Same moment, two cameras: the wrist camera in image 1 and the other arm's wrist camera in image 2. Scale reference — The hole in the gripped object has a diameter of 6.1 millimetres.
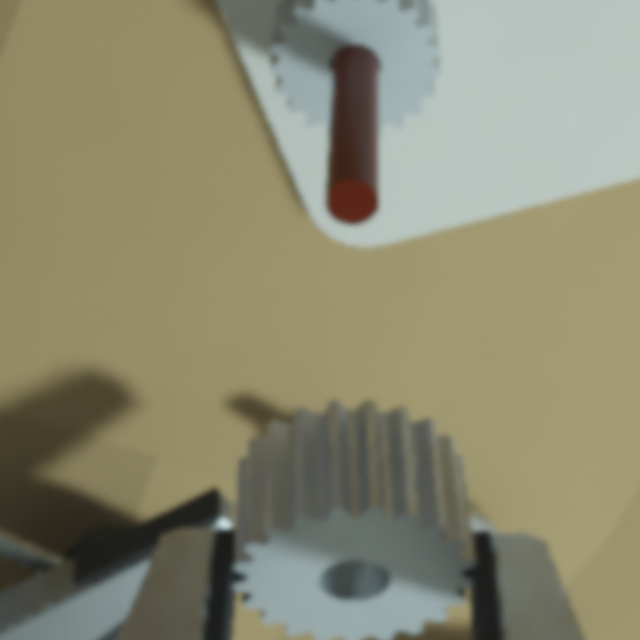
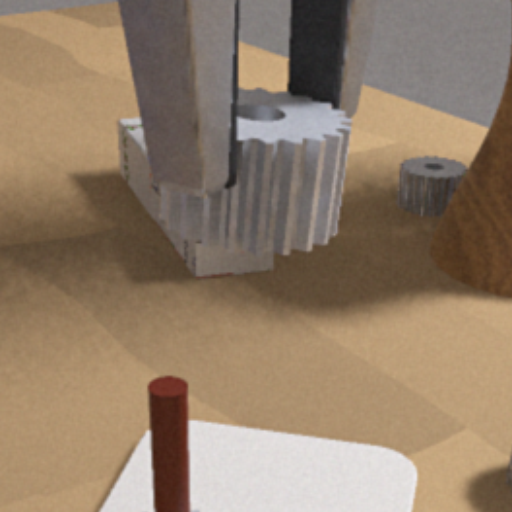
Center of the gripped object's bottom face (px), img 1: [350, 476]
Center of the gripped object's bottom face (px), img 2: [248, 219]
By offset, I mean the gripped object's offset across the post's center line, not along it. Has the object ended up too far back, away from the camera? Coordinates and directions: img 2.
No
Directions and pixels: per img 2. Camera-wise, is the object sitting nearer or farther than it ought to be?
nearer
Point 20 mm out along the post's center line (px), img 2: [162, 240]
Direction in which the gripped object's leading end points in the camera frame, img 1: [-0.05, -0.62, 0.78]
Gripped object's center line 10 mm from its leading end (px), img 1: [354, 567]
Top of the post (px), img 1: [352, 203]
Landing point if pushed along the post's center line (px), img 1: [353, 297]
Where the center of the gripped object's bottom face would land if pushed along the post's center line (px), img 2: [244, 411]
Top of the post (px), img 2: [168, 386]
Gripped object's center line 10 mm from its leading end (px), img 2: [256, 126]
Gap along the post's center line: 25 mm
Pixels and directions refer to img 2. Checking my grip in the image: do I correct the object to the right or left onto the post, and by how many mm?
Left, 10 mm
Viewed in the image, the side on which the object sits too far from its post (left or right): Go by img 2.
Right
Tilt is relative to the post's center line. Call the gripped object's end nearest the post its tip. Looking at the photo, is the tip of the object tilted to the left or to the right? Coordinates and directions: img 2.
To the left.
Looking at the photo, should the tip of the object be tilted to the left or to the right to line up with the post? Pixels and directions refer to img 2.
To the right.
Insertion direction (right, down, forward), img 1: [-0.01, -0.58, 0.81]
